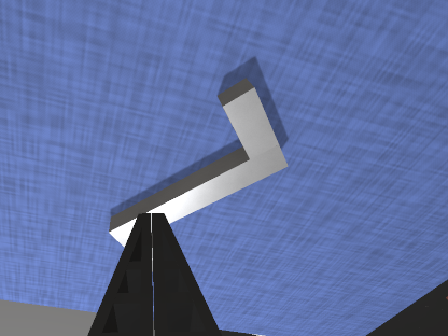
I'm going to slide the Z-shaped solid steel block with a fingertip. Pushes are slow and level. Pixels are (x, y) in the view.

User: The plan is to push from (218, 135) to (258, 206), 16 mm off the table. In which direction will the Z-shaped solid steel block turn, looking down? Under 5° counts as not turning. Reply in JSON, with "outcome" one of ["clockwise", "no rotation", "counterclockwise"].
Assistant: {"outcome": "clockwise"}
